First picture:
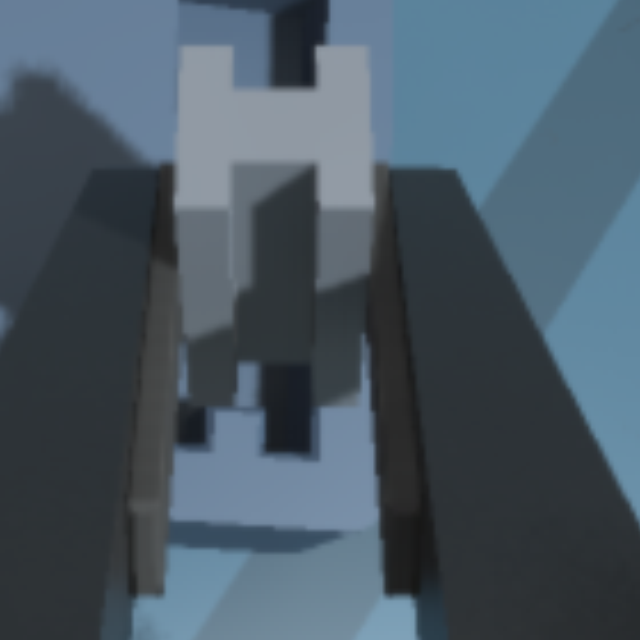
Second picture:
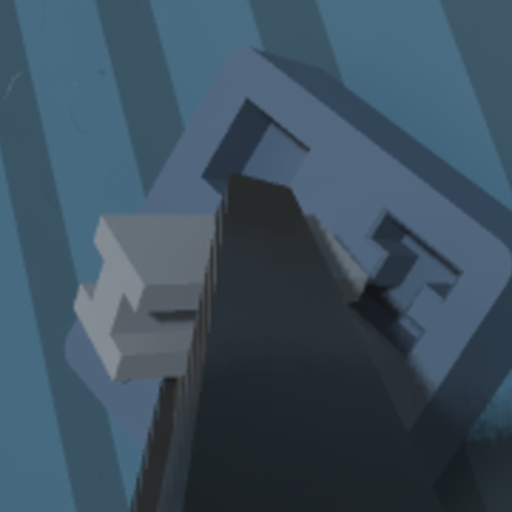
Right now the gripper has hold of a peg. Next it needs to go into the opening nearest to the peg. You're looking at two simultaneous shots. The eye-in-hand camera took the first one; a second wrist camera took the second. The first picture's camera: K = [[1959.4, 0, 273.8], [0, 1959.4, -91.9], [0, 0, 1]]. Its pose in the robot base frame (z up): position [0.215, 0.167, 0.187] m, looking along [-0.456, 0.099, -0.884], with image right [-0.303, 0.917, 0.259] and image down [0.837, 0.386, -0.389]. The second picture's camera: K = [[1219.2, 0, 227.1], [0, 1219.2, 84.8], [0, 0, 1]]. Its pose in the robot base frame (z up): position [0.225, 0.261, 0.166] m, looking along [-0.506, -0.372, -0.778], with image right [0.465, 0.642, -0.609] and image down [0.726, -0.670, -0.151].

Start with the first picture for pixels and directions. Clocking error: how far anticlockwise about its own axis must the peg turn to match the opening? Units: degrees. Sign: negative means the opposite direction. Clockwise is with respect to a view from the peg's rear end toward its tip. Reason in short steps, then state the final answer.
Across its tip, its midline runs from (191, 329) to (356, 329)
Matched to the opening, that would run from (191, 329) to (356, 329)
So it's rolled about 0°
Final answer: 0
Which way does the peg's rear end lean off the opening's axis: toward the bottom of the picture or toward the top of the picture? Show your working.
Tip at (274, 329)
20 mm back along its center line: (274, 199)
If it were straight, that would be at (347, 272)
The difference has a component of 73.5 px toward the top of the picture
At about 13.81 px/mm, that's 73.5 / 13.81 = 5.3 mm
Its rear end leans asin(5.3 / 20) = 15° that way, so its tip points toward the bottom of the picture
Final answer: Up
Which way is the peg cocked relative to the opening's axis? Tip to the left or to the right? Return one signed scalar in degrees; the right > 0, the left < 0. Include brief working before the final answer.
Tip at (274, 329)
20 mm back along its center line: (274, 199)
If it were straight, that would be at (347, 272)
The difference has a component of 67.6 px to the left
At about 13.54 px/mm, that's 67.6 / 13.54 = 5.0 mm
Its rear end leans asin(5.0 / 20) = 14° that way, so its tip points to the right
Final answer: +14
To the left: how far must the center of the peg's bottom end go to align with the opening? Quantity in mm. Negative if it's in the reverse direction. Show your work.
Tip at (274, 329), opening at (239, 367)
Gap along the axis ≈ 16.3 mm
Pushed straight in, it lands at (225, 366)
Its miss has a component of 13.5 px to the left
Scale that way ≈ 11.17 px/mm
Offset = 13.5 / 11.17 = 1.2 mm
Final answer: -1.2
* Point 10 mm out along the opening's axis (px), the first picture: (268, 345)
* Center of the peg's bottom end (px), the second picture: (323, 288)
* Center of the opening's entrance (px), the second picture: (393, 283)
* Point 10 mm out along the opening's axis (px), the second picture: (354, 281)
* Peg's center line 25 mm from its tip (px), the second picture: (145, 295)
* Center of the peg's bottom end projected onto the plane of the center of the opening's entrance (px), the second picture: (389, 290)
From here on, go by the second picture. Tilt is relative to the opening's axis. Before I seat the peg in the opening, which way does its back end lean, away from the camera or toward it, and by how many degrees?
Away from the camera, by 21 degrees.
